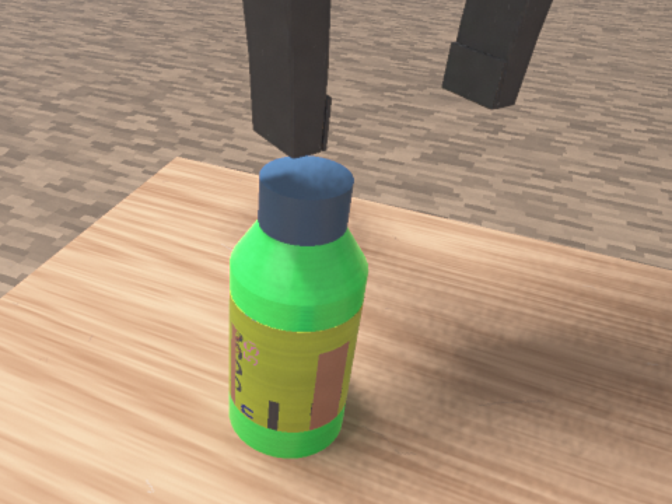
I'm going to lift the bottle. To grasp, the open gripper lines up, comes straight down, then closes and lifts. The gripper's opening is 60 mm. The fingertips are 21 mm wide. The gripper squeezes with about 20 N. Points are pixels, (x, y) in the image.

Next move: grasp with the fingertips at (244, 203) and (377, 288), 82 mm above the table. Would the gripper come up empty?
No.
